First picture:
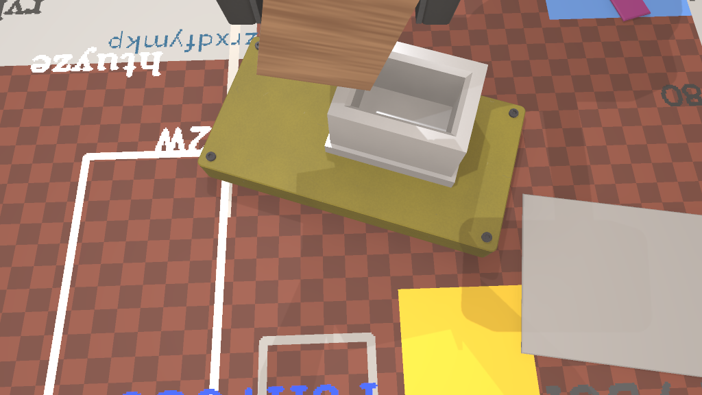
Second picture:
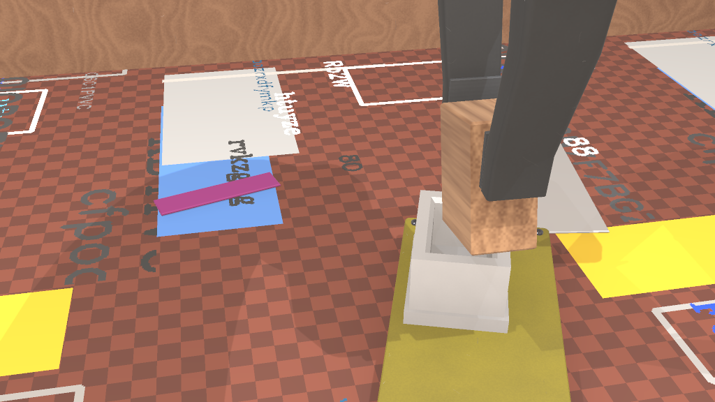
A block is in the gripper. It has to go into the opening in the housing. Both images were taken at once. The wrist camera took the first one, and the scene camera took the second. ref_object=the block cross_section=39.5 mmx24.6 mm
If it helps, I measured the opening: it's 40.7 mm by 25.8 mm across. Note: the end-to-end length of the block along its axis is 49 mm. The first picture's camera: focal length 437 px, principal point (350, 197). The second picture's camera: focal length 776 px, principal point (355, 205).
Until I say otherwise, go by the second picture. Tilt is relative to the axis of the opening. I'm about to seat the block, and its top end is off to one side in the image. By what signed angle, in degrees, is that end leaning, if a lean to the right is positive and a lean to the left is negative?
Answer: -6°

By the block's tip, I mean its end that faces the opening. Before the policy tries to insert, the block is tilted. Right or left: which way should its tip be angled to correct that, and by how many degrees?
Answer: Left, 6 degrees

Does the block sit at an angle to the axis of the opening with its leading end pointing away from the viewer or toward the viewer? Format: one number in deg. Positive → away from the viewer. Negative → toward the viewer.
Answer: -13

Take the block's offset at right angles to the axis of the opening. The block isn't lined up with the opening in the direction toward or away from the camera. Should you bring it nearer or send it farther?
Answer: Farther

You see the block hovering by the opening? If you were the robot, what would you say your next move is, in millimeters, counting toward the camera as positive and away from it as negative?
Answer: -34.2 mm

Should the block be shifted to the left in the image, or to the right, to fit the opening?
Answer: It should be shifted to the left.

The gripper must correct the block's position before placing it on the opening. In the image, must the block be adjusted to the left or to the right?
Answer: To the left

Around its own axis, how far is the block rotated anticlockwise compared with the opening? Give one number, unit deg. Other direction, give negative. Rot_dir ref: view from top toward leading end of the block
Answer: 17

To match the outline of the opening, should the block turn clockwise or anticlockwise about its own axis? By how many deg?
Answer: clockwise, 17 deg
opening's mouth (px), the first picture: (409, 88)
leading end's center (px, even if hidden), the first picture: (315, 54)
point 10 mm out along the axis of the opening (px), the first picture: (412, 74)
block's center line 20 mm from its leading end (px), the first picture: (326, 15)
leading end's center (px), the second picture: (486, 235)
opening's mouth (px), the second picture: (462, 225)
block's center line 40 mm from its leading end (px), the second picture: (486, 133)
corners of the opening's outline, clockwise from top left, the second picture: (435, 199), (491, 203), (492, 255), (430, 250)
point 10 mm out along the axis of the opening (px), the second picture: (464, 206)
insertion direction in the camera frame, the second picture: [0.00, 0.85, 0.53]
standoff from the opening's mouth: 19.5 mm
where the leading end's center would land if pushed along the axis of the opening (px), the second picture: (482, 275)
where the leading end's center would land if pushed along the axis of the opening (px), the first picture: (319, 84)

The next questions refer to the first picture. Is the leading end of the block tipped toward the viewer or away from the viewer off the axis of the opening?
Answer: toward

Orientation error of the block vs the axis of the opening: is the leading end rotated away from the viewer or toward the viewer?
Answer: toward

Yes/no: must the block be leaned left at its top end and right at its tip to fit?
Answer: yes
